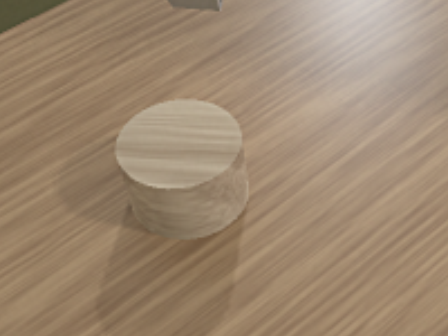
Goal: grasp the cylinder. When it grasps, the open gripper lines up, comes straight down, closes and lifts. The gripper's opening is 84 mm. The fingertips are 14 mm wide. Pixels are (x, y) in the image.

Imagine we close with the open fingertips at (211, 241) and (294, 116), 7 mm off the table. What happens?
It slips out as the fingers close.
